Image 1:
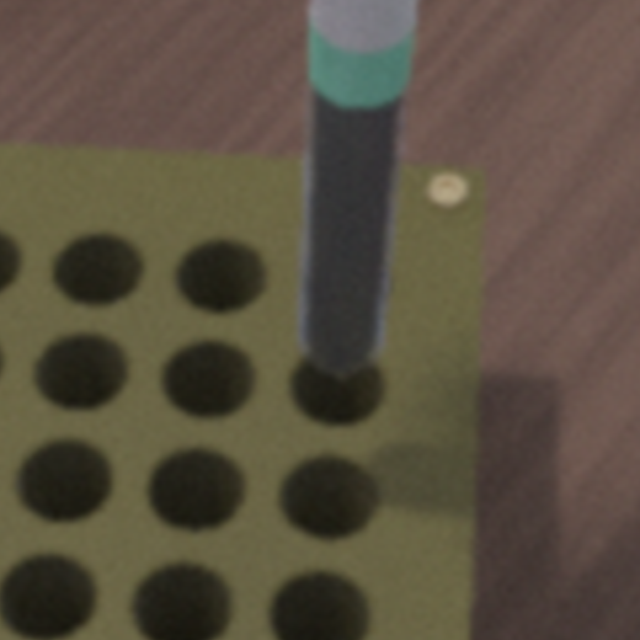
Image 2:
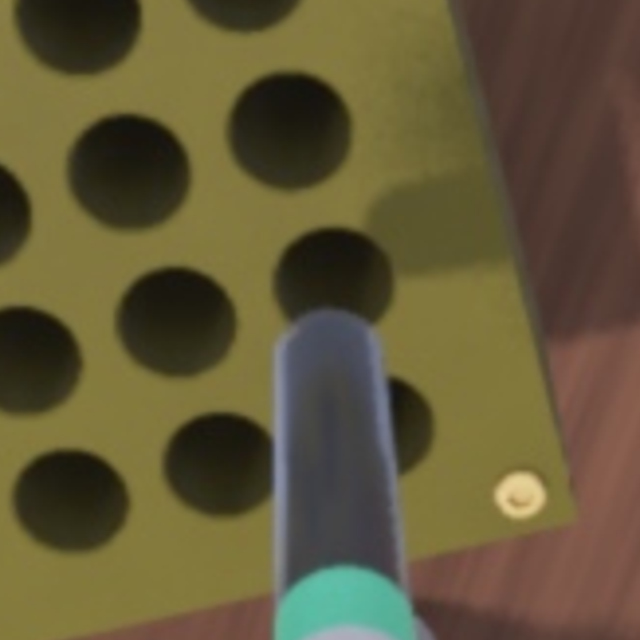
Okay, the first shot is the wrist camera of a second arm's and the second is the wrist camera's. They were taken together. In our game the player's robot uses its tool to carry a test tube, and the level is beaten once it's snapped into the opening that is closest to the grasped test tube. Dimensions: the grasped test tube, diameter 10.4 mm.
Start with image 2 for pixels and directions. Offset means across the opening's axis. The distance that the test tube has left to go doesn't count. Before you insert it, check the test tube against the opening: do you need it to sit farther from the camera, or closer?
Farther
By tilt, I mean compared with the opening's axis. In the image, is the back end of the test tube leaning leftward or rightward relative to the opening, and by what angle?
Rightward, 2°
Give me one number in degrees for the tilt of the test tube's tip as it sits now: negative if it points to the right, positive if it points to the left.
+2°
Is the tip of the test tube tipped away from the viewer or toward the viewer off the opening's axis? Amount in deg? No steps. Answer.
1° toward
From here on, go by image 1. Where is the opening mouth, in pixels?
(329,496)
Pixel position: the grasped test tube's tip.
(340,342)
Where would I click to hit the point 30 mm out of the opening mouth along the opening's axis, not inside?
(330,367)
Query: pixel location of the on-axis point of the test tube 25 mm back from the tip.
(348,219)
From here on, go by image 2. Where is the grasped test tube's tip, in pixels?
(328,355)
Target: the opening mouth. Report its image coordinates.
(334,285)
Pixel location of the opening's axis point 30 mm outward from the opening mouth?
(330,398)
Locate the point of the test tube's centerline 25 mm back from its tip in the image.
(335,473)
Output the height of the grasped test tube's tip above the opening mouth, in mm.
29
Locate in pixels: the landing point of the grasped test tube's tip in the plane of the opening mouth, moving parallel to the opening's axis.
(332,248)
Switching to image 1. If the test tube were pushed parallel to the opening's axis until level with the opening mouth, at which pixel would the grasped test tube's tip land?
(338,470)
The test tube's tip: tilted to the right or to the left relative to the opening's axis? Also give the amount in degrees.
2° left
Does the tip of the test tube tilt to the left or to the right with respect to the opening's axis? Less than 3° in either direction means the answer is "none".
none
